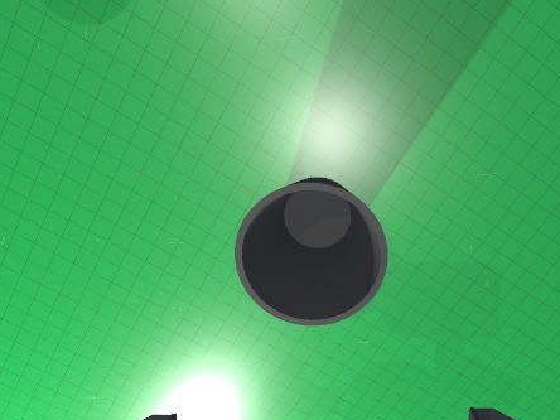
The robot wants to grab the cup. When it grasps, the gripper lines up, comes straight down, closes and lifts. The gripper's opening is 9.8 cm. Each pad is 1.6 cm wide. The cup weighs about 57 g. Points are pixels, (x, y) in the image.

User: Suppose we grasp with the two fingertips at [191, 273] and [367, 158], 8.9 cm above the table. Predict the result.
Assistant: The fingers miss it, and close on air.
